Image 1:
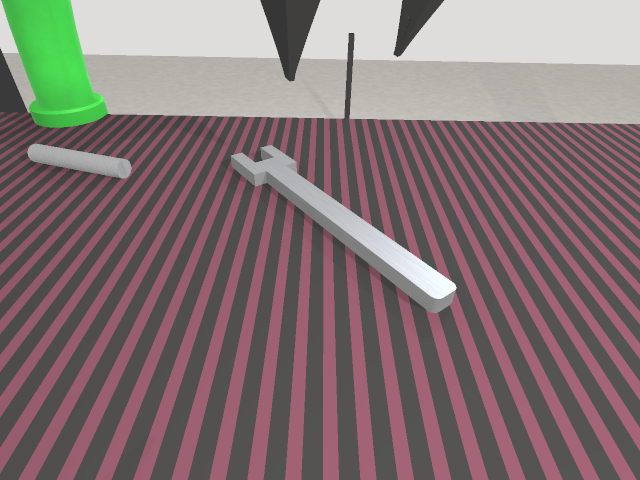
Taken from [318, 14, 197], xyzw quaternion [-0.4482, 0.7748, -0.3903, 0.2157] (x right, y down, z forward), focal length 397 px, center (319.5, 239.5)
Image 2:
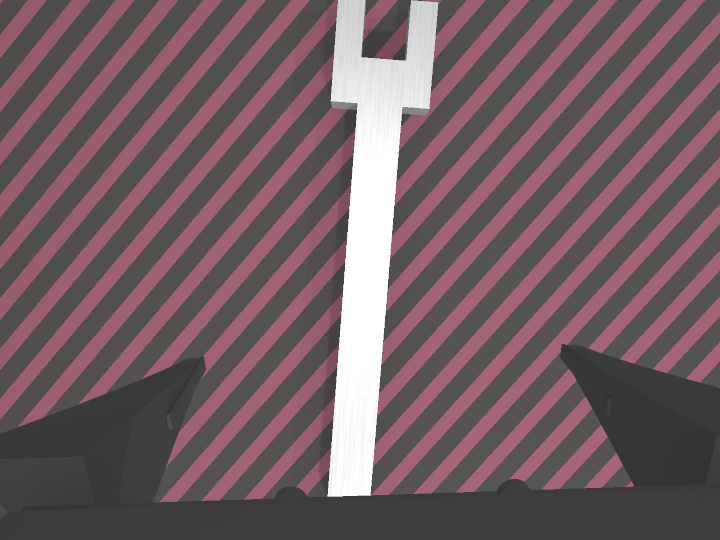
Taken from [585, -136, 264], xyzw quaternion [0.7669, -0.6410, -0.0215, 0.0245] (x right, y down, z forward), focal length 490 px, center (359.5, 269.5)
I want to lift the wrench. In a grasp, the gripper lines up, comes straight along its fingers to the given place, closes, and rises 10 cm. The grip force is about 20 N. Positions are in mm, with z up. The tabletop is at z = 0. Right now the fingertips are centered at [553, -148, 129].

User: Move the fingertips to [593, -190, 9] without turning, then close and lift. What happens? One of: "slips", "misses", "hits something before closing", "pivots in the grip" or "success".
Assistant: hits something before closing

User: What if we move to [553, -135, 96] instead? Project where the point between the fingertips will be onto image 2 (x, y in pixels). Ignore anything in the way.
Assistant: [339, 326]

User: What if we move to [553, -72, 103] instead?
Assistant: [151, 297]

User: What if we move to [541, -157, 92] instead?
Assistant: [396, 370]

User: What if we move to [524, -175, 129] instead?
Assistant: [455, 475]

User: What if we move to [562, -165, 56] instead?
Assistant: [416, 301]

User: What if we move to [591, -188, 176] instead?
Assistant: [650, 253]

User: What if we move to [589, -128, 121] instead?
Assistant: [334, 218]
